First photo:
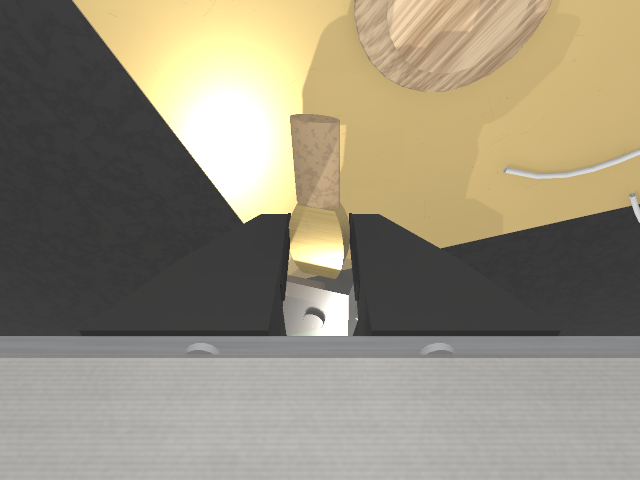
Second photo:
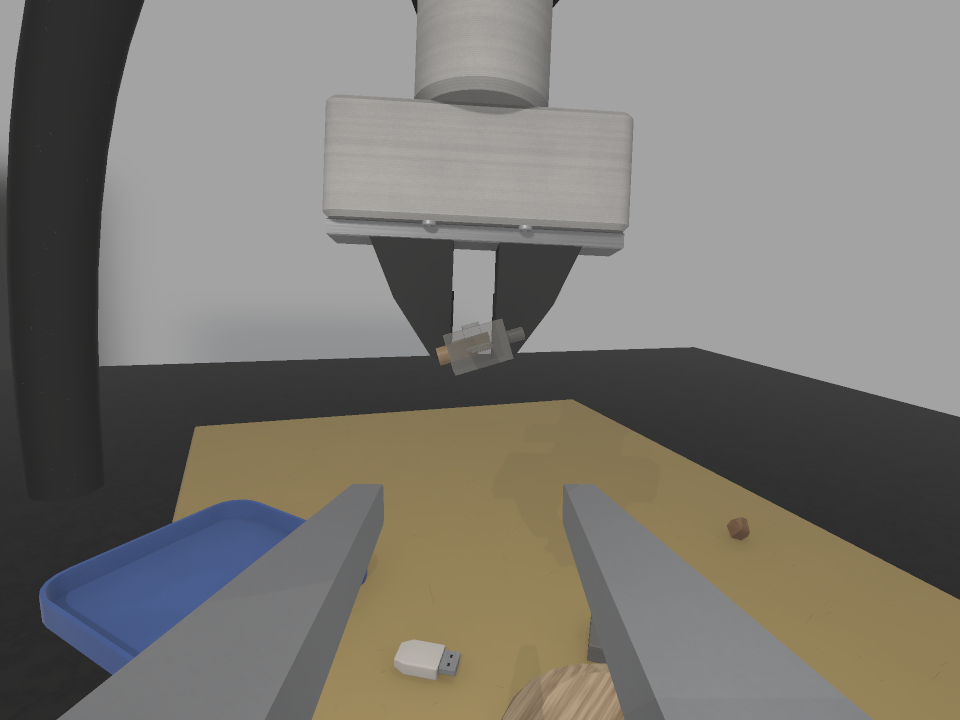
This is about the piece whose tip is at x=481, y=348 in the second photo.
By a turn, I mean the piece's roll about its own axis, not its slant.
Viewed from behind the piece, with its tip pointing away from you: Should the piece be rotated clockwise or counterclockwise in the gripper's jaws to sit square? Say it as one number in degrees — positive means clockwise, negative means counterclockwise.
-18
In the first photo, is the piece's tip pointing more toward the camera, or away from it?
Away
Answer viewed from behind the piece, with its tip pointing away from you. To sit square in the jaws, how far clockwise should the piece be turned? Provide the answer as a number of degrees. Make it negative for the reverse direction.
-18
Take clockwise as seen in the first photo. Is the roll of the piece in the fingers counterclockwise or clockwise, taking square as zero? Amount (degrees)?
Clockwise, 18°
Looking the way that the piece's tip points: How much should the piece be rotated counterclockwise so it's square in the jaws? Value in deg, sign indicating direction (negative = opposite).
18
